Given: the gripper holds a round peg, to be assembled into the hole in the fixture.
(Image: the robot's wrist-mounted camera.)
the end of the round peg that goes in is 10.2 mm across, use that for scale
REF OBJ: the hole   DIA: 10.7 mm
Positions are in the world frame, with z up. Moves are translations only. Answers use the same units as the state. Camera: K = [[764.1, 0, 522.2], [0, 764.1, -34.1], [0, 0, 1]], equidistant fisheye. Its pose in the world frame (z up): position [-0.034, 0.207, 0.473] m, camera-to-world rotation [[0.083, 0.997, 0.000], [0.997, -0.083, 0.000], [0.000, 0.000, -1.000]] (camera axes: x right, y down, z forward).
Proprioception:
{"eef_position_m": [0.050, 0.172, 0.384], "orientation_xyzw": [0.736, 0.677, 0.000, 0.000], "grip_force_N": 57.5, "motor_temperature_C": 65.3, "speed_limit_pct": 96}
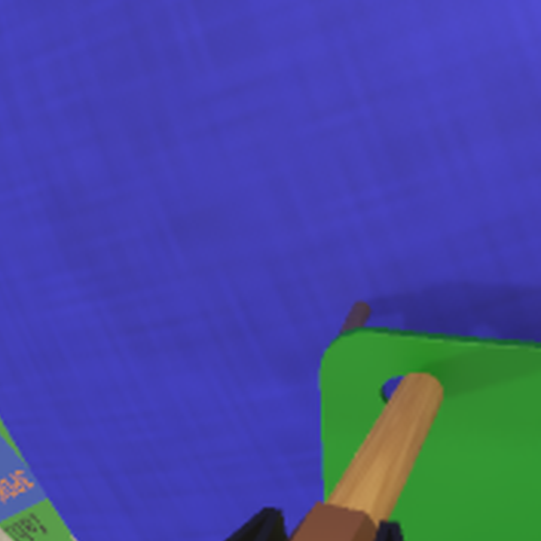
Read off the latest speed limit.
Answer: 96%
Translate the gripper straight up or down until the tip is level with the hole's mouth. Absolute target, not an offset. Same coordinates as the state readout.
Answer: [0.050, 0.172, 0.380]
